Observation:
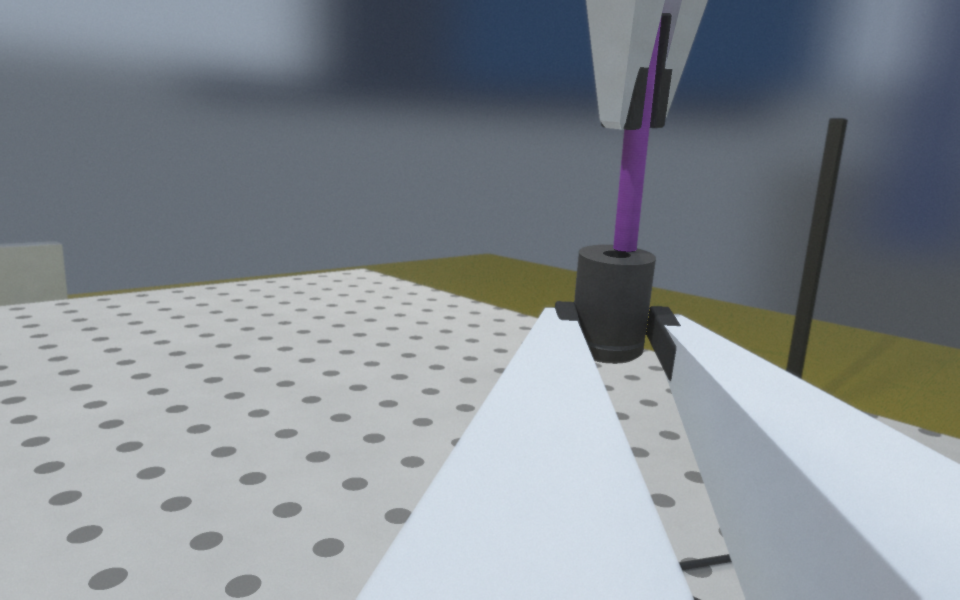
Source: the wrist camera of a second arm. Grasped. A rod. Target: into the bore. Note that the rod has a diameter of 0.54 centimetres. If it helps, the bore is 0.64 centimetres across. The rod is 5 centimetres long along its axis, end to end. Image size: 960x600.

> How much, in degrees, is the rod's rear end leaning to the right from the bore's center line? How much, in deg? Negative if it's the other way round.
-1
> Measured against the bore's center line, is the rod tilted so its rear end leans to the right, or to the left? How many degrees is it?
left, 1°
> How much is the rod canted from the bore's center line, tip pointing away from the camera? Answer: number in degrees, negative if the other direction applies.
-1
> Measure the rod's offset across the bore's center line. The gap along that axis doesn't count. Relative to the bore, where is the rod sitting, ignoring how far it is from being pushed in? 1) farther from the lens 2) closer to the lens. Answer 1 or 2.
1
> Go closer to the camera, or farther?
Closer.
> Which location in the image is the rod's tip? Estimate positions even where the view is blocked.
(624, 249)
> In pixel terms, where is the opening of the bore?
(617, 254)
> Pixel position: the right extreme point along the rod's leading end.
(636, 250)
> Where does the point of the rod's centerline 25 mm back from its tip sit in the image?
(635, 139)
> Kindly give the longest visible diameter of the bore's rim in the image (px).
28 px
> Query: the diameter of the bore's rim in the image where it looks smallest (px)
7 px
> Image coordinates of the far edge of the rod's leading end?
(625, 247)
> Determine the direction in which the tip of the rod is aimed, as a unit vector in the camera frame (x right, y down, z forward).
[-0.02, 0.95, 0.31]
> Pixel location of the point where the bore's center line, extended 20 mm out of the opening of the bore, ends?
(627, 165)
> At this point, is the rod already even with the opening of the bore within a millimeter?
yes
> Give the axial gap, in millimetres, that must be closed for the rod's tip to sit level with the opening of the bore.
0 mm
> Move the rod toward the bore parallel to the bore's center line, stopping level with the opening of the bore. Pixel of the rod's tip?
(624, 250)
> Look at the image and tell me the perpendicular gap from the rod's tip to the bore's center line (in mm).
4 mm
